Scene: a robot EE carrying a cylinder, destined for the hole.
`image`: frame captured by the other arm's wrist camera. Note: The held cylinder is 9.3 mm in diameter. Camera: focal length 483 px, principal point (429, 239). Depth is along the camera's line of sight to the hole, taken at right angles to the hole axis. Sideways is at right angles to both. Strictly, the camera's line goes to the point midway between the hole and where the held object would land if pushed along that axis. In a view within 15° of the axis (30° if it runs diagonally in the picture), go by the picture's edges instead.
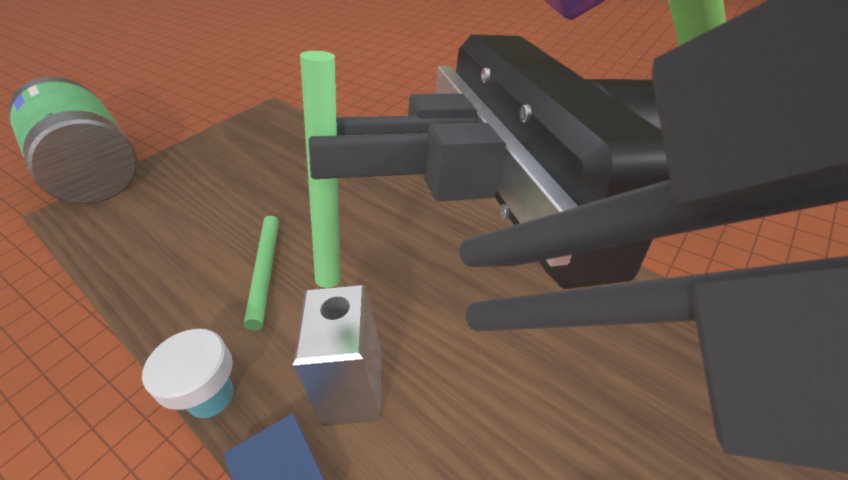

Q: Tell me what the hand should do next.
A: Tilt the cylinder's upper end 11° left and 4° to the near side, pivoting on its bottom. Then guide it straight in.

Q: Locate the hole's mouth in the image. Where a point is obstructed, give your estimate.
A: (335, 307)

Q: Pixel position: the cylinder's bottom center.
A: (327, 279)

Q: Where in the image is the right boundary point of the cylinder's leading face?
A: (340, 277)

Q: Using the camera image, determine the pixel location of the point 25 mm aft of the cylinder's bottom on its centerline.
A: (325, 225)

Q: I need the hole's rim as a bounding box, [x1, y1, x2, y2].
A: [320, 296, 349, 319]

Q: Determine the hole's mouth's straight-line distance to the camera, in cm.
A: 20.1 cm

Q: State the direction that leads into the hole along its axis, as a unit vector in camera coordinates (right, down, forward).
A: [0.06, 0.72, 0.69]

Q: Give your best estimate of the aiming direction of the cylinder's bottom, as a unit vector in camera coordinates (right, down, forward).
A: [-0.09, 0.80, 0.59]

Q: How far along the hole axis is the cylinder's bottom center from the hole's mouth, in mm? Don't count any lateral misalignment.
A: 17.5 mm

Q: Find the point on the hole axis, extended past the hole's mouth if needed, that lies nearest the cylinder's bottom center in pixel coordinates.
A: (325, 279)
